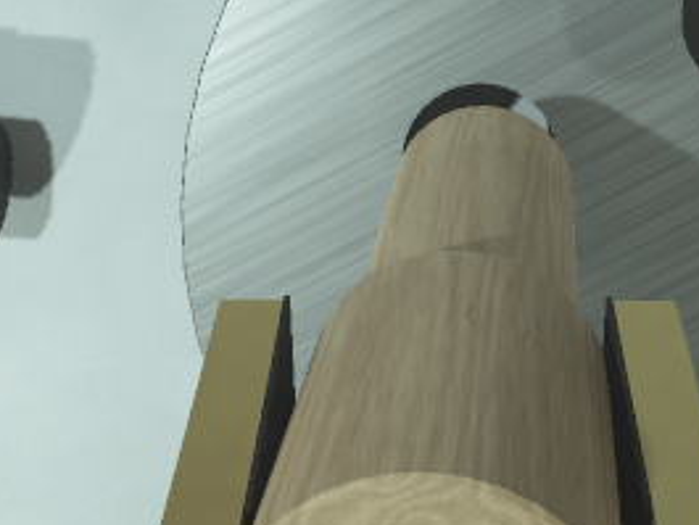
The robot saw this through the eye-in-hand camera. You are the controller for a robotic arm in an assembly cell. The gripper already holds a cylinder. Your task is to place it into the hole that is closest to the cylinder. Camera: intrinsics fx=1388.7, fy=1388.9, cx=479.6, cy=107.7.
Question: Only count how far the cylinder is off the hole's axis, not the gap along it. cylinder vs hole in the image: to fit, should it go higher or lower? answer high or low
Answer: low

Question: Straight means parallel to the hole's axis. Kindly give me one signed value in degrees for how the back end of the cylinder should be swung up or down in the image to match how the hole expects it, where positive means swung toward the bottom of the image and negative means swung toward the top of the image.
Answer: -9.2°

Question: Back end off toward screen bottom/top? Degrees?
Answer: Toward screen bottom, 9.2°

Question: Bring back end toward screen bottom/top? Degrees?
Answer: Toward screen top, 9.2°

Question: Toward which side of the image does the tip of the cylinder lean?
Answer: Right
